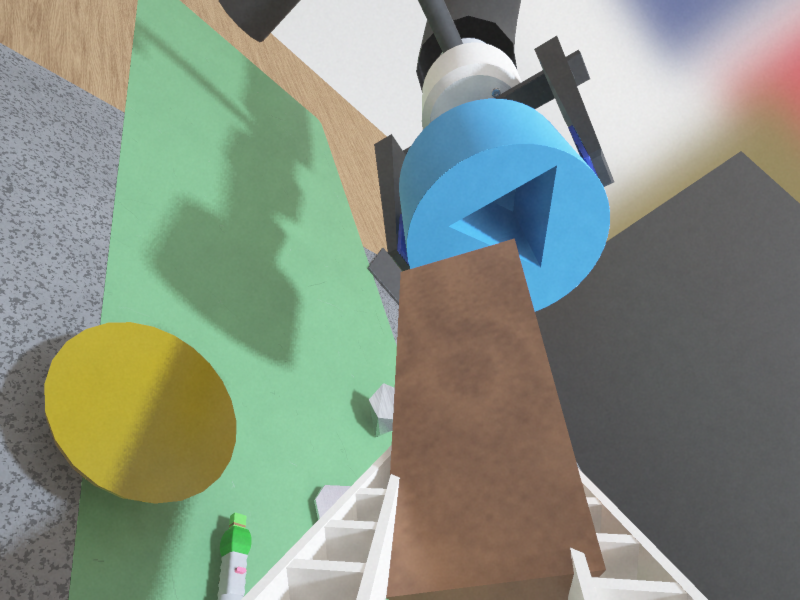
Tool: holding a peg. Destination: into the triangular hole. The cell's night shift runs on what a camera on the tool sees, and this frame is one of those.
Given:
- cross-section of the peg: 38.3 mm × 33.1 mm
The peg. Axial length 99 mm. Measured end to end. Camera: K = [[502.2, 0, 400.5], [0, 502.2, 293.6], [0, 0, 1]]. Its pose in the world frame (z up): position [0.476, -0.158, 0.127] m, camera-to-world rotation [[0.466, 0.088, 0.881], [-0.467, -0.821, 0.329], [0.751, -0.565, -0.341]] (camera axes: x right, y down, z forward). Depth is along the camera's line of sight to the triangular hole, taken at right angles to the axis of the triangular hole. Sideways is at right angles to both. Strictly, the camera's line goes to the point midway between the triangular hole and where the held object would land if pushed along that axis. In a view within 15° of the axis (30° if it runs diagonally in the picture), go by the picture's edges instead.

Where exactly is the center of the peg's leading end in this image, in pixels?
(465, 281)
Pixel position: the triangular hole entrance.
(515, 222)
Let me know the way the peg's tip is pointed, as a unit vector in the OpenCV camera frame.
[0.03, -0.62, 0.78]
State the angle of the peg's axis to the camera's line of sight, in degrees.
37
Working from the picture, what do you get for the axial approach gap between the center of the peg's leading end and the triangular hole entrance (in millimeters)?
30.6
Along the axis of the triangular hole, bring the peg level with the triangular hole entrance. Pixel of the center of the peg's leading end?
(452, 234)
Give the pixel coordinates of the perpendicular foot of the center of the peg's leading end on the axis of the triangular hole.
(537, 267)
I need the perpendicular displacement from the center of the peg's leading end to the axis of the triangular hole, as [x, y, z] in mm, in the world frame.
[9.1, -7.9, 20.9]
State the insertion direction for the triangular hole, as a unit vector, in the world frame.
[0.62, 0.79, 0.03]
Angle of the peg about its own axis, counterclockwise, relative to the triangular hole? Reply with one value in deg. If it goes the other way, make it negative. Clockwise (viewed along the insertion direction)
-11
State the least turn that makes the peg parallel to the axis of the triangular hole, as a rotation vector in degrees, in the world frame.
[-3, 3, 3]
